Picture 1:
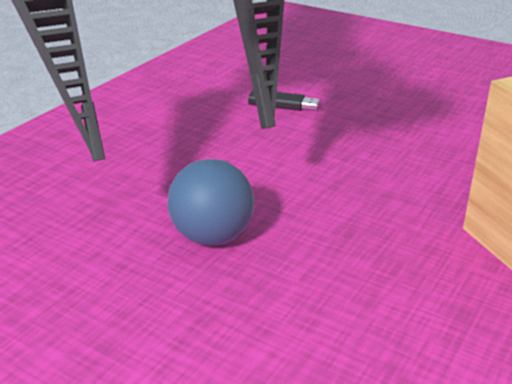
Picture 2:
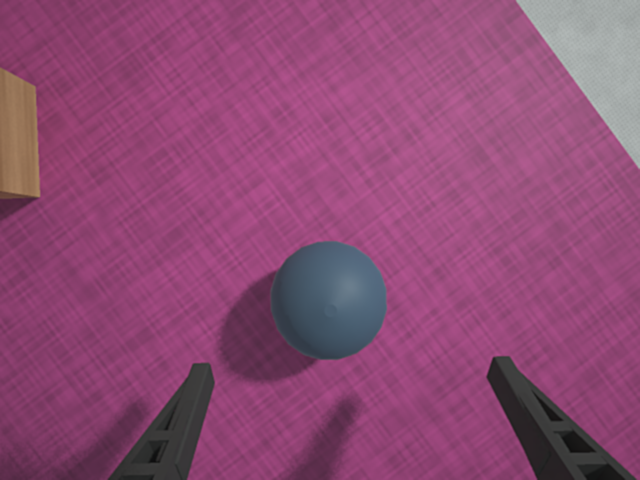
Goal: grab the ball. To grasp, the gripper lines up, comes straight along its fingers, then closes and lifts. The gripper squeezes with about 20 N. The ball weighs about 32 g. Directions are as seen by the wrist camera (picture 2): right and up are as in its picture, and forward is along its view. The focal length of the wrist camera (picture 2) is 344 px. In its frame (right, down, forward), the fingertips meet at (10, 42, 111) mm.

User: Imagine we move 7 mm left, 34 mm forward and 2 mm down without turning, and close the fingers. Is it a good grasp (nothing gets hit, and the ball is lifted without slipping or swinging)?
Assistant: No.

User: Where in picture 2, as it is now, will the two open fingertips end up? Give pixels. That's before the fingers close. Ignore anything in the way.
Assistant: (222, 346) and (433, 341)

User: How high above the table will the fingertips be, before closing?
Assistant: 18 mm
